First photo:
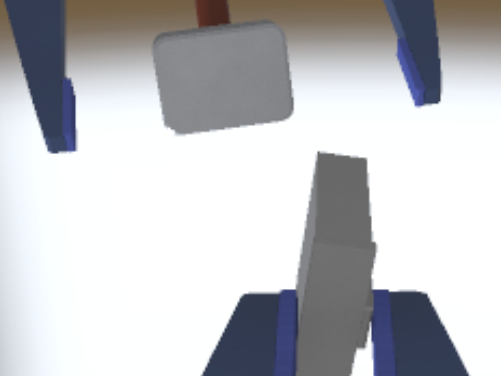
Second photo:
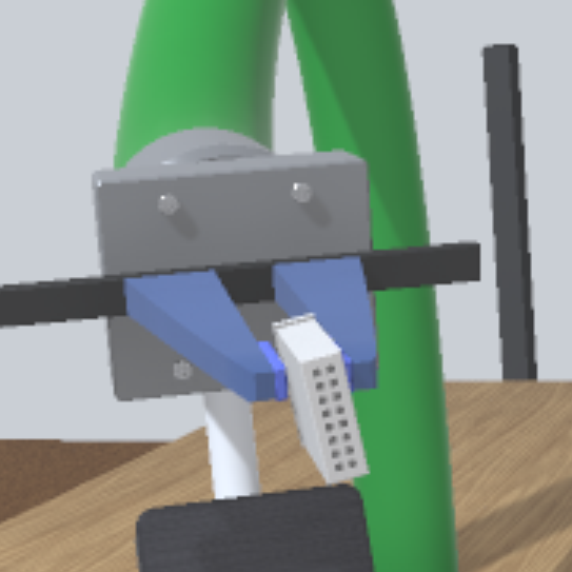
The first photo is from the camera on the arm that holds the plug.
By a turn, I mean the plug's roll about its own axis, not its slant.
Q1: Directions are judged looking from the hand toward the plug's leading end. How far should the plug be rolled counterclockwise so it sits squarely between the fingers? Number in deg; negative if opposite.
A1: 9
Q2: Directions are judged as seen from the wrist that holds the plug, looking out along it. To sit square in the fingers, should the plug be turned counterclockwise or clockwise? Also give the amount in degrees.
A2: 9° counterclockwise
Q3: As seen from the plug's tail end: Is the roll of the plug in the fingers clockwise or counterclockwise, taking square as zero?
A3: Clockwise
